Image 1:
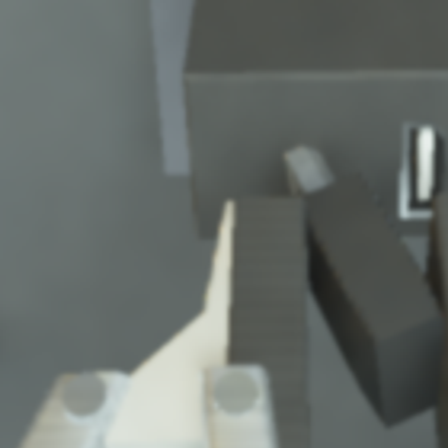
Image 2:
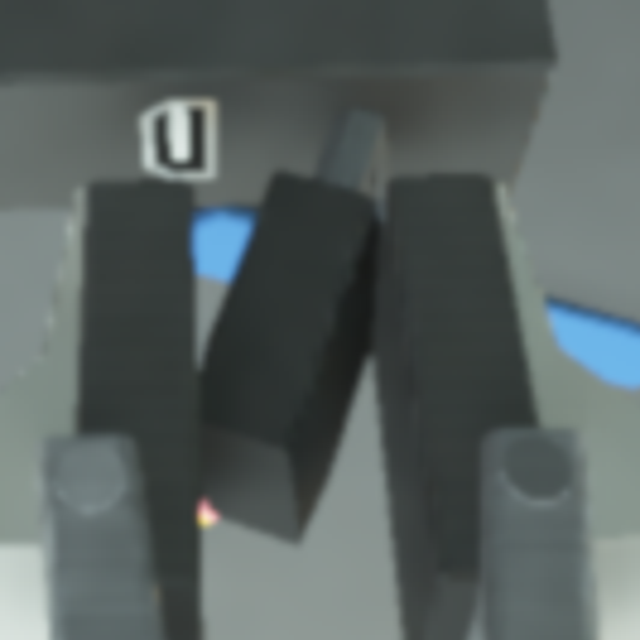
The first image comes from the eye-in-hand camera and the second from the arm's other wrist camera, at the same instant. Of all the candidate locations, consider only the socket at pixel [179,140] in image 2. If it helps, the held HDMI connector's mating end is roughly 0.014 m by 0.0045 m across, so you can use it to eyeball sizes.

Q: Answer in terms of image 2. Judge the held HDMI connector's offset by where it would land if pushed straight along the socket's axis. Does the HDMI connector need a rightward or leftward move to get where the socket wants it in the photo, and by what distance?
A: Leftward, 16.0 mm
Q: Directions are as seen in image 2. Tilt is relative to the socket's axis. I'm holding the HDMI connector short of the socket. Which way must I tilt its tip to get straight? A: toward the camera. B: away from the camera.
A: A
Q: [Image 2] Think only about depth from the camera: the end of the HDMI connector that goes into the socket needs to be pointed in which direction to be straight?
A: Toward the camera
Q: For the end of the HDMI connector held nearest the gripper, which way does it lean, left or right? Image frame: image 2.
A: left
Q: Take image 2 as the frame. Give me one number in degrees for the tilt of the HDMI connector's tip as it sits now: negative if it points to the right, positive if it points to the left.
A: -22°
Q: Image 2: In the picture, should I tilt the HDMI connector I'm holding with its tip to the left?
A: Yes
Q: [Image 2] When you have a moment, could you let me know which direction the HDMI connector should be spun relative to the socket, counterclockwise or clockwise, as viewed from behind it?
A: Clockwise
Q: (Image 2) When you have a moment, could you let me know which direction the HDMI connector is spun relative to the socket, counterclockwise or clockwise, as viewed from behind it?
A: Counterclockwise
